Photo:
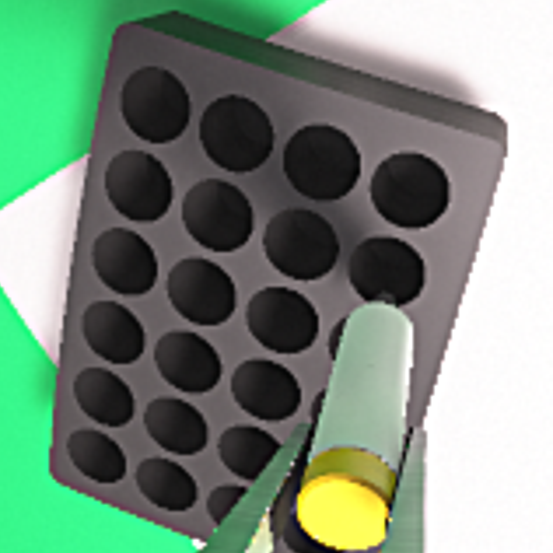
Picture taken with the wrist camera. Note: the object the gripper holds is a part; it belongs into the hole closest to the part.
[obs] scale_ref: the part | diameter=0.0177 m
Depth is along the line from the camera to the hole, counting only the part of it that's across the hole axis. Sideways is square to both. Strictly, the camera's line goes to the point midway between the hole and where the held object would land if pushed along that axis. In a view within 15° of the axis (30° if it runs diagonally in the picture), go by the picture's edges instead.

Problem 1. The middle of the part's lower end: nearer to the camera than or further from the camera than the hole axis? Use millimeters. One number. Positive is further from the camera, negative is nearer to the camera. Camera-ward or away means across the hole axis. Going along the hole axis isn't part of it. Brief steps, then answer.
Leading end at (387, 291), hole at (386, 272)
Gap along the axis ≈ 2.8 mm
Pushed straight in, it lands at (388, 287)
Its miss has a component of 13.7 px further from the camera
Scale that way ≈ 3.13 px/mm
Offset = 13.7 / 3.13 = 4.4 mm
Answer: 4.4
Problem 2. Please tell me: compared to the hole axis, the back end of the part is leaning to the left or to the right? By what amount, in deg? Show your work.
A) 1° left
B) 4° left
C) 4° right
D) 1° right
Leading end at (387, 291)
50 mm back along its center line: (371, 374)
If it were straight, that would be at (356, 373)
The difference has a component of 13.9 px to the right
At about 4.31 px/mm, that's 13.9 / 4.31 = 3.2 mm
Its back end leans asin(3.2 / 50) = 4° that way, so its leading end points to the left
Answer: C
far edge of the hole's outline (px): (374, 305)
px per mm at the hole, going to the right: 3.5
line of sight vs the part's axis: 24°
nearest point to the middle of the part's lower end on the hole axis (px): (385, 276)
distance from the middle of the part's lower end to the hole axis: 4.8 mm
